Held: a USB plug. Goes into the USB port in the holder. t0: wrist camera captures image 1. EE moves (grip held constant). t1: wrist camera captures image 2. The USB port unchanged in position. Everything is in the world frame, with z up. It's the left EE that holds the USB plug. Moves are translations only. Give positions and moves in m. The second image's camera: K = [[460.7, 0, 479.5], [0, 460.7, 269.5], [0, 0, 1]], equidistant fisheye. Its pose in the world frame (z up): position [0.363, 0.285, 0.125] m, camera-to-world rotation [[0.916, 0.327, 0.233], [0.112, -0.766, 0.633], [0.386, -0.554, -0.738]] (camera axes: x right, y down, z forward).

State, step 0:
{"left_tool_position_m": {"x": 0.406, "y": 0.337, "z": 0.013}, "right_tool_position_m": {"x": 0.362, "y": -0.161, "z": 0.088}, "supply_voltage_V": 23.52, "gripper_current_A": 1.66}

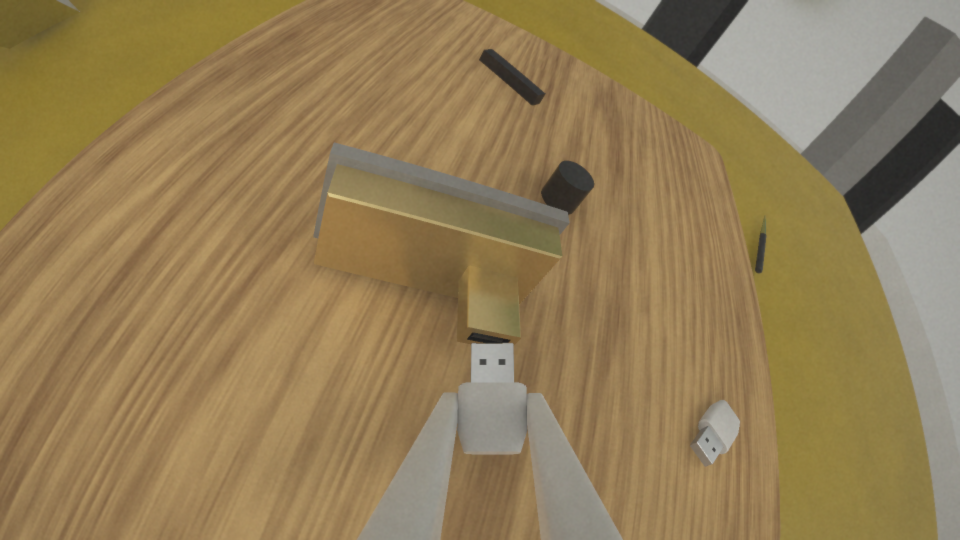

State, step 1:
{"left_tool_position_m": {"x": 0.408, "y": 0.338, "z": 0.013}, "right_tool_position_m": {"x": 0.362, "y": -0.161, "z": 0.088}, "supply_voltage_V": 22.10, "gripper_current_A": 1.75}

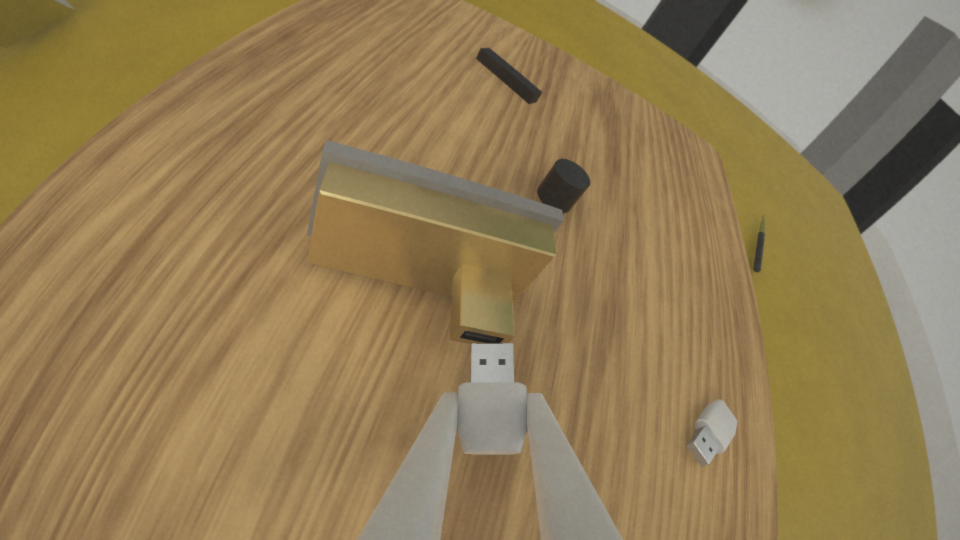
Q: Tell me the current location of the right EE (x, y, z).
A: {"x": 0.362, "y": -0.161, "z": 0.088}

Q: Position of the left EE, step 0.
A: {"x": 0.406, "y": 0.337, "z": 0.013}

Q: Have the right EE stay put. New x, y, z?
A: {"x": 0.362, "y": -0.161, "z": 0.088}

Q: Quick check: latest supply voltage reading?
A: 22.10 V
